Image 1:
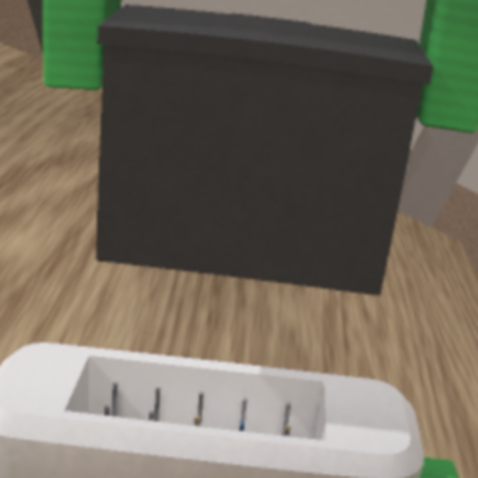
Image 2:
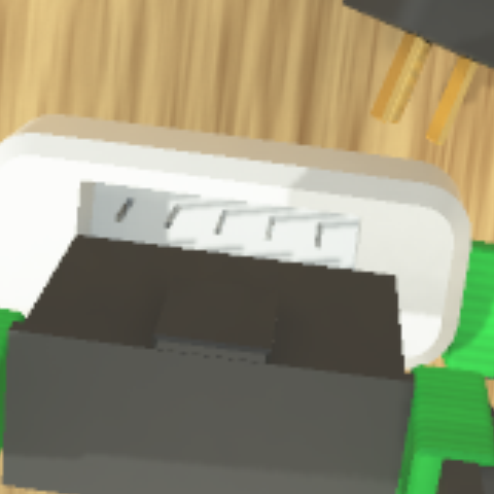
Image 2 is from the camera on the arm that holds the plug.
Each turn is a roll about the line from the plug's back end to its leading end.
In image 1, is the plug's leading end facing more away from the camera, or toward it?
away
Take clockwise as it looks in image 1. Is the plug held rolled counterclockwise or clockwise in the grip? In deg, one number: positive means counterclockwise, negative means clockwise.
0
